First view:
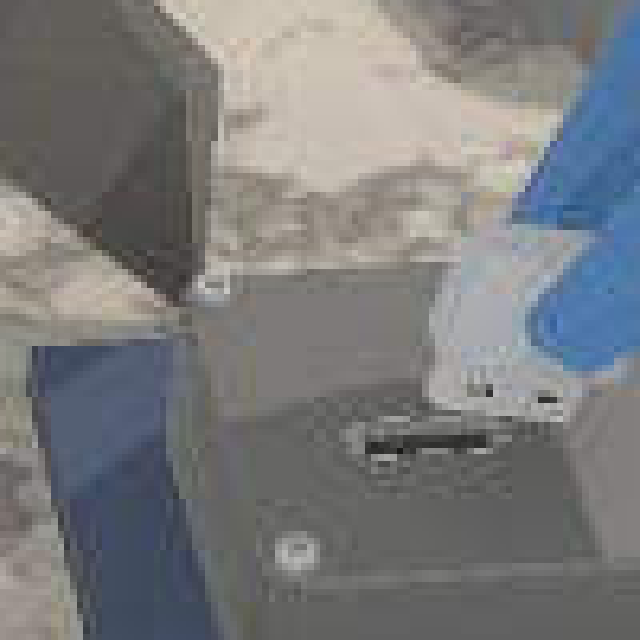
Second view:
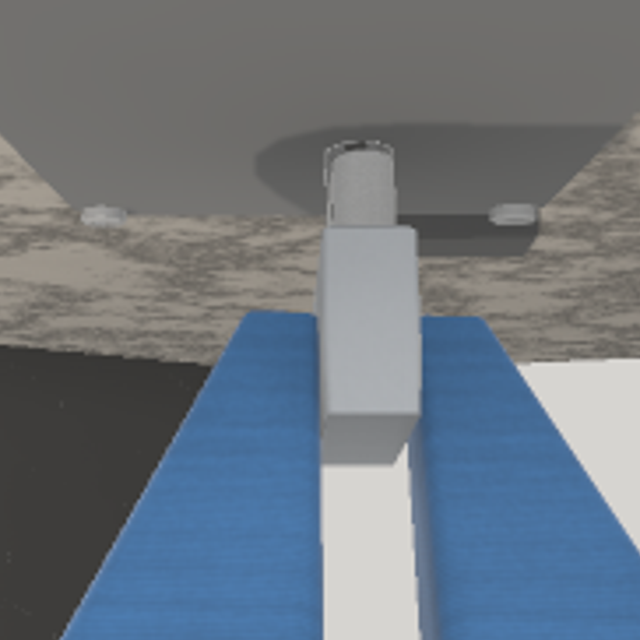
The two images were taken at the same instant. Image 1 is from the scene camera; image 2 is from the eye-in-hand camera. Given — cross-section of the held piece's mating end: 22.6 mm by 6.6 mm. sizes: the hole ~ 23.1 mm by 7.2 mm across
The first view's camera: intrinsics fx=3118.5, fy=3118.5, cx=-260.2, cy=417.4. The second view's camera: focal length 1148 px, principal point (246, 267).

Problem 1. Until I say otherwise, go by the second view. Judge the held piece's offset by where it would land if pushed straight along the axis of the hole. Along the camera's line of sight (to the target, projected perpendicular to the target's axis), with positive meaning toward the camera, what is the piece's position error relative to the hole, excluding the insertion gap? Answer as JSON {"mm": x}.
{"mm": 9.5}
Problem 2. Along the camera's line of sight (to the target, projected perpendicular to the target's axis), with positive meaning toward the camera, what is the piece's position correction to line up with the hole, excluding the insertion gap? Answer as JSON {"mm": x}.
{"mm": -9.5}
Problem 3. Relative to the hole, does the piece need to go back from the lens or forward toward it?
Back from the lens, 9.5 mm.
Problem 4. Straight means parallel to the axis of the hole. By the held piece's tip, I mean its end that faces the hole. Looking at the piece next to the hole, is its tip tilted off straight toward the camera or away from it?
Its tip is tilted off away from the camera.
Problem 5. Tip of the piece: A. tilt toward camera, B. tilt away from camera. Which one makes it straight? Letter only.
A
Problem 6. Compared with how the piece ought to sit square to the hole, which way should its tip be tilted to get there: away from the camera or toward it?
Toward it
